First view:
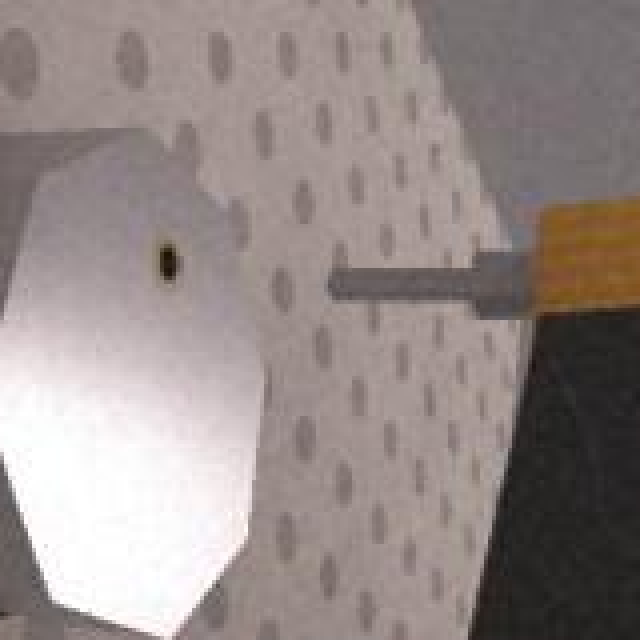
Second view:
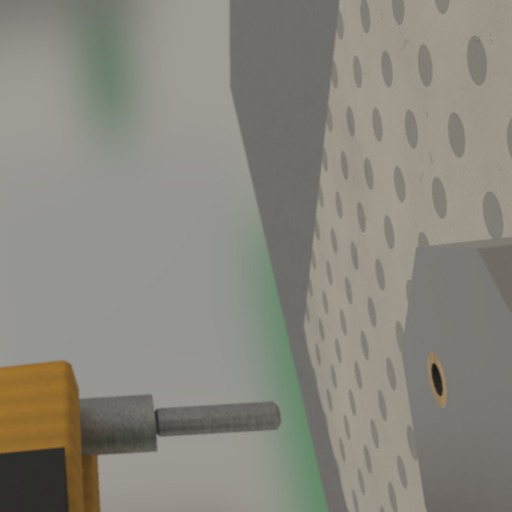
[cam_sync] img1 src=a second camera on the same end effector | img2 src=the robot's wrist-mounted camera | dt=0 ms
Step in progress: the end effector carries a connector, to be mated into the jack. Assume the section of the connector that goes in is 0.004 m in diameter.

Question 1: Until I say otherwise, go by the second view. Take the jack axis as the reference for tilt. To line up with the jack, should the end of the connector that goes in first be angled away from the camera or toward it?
toward
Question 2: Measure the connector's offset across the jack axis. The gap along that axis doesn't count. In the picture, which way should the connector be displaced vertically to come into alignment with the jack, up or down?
Up
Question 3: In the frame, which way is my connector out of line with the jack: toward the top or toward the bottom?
bottom
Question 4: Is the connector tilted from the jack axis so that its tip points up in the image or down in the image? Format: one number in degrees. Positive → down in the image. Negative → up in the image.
2
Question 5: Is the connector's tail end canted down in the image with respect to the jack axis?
No
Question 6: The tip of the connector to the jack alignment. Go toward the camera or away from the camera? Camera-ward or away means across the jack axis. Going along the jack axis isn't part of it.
Away
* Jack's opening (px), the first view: [168, 263]
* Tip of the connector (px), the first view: [330, 284]
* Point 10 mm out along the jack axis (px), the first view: [236, 262]
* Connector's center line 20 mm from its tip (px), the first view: [495, 284]
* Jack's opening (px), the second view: [437, 379]
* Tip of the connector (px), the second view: [278, 415]
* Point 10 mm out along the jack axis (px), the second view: [366, 386]
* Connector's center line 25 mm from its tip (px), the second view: [106, 425]
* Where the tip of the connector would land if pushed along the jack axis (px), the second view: [445, 400]
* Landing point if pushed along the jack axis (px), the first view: [162, 287]
